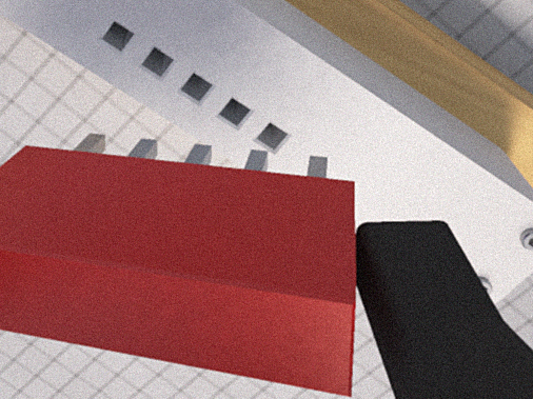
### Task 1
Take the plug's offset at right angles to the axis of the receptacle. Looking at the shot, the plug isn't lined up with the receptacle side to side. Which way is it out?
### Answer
Right
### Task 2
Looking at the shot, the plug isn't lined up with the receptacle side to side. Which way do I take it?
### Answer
Left
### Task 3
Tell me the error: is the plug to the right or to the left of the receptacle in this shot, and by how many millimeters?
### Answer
To the right, 1.2 millimeters
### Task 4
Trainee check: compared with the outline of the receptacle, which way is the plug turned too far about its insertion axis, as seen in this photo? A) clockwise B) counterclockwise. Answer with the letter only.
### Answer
B
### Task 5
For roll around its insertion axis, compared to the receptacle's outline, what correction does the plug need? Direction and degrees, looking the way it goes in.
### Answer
Clockwise 36.2°
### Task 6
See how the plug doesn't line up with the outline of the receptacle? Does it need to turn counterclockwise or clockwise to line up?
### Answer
clockwise
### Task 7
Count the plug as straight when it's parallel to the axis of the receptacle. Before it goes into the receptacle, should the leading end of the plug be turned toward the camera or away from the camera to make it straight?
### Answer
toward
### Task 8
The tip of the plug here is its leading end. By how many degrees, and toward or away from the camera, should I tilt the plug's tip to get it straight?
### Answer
8.7 degrees, toward the camera.
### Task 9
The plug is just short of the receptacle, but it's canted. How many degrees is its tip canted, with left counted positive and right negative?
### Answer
-12.2°
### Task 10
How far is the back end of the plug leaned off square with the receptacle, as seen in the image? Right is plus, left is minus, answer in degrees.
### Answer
-12.2°
